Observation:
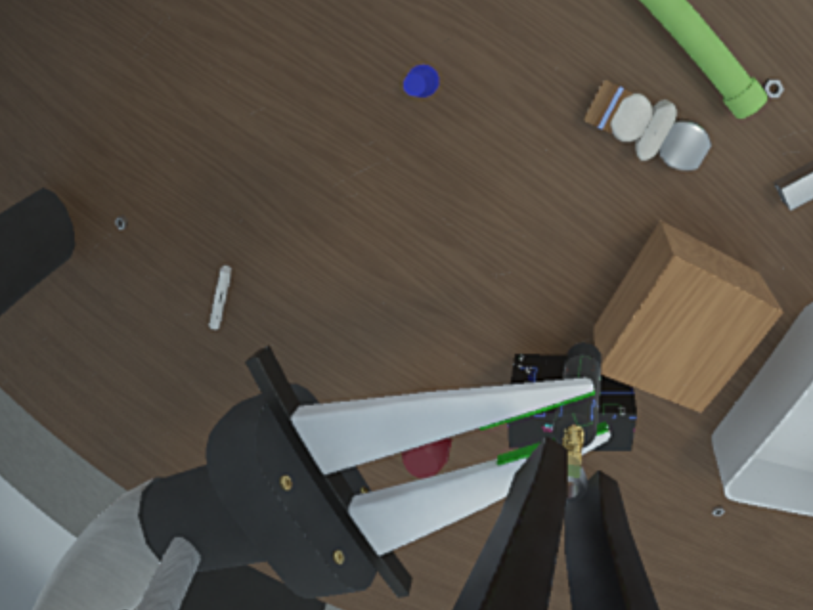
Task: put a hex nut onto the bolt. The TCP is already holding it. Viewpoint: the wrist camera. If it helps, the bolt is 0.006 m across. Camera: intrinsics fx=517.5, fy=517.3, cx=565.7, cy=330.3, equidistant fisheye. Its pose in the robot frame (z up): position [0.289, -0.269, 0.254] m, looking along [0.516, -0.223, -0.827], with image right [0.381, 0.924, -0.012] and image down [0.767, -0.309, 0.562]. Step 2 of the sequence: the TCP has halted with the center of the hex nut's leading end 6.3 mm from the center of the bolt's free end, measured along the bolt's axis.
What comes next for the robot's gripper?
Tilt the hex nut's rear end 3.0° toward the camera, pivoting on its leading end. Then guide it straight on.

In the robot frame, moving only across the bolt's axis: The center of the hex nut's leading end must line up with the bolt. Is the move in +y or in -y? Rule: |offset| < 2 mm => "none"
none

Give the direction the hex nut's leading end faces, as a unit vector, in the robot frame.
[0.16, 0.03, -0.99]

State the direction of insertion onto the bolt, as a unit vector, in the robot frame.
[0.20, 0.00, -0.98]
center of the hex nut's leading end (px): [568, 476]
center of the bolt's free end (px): [570, 462]
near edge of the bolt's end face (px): [571, 454]
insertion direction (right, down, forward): [0.09, -0.39, 0.91]
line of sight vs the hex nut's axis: 42.8°
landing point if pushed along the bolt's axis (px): [570, 462]
